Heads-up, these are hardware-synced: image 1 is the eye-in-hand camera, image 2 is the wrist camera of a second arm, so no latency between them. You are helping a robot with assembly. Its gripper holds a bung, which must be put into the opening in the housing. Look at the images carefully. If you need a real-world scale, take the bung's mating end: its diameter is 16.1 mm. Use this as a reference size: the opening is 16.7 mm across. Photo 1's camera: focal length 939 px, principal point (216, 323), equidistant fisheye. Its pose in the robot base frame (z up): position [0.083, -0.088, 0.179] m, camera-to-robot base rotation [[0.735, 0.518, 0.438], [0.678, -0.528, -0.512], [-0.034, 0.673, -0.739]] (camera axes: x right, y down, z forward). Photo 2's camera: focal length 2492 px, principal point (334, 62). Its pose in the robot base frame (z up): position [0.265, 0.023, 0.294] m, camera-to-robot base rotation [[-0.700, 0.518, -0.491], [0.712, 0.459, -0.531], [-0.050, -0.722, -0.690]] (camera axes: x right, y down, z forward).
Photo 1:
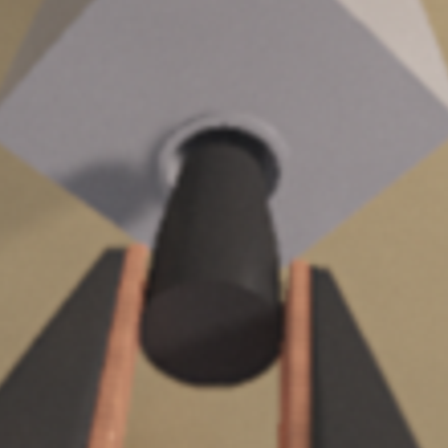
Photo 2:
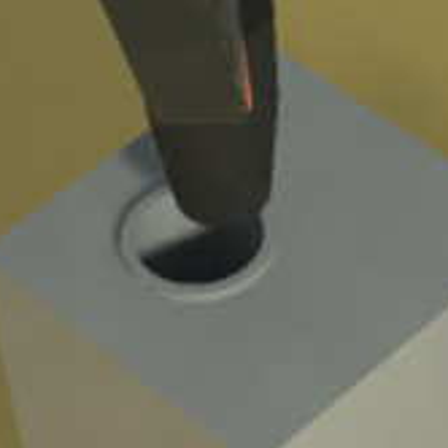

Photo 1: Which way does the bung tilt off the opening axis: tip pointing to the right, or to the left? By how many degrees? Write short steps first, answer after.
Tip at (219, 181)
30 mm back along its center line: (211, 325)
If it were straight, that would be at (211, 325)
The difference has a component of 0.0 px to the left
At about 8.68 px/mm, that's 0.0 / 8.68 = 0.0 mm
Its back end leans asin(0.0 / 30) = 0° that way
Answer: 0 degrees

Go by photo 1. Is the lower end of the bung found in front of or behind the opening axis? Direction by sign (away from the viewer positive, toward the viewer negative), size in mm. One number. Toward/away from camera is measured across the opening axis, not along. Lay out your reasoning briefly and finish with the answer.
Photo 1: tip at (219, 181), opening at (224, 173)
Photo 2: tip at (222, 191), opening at (198, 235)
Let g be the gap along the axis, d the offset away from photo 1's camera, and s the offset to the right in photo 1
s ≈ -0.6 mm
In photo 1 it looks 1.1 mm out along the axis: 0.55 g + 0.84 d = 1.1
In photo 2 it looks 3.7 mm across the axis (right is positive): -0.98 d - 0.21 s = 3.7
Solving: g = 7.6 mm, d = -3.6 mm
Answer: -3.6
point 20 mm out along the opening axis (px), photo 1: (220, 256)
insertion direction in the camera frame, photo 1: [0.03, -0.67, 0.74]
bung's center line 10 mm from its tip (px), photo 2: (216, 134)
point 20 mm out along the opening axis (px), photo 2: (184, 123)
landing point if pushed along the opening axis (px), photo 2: (227, 232)
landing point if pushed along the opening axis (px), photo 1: (221, 152)
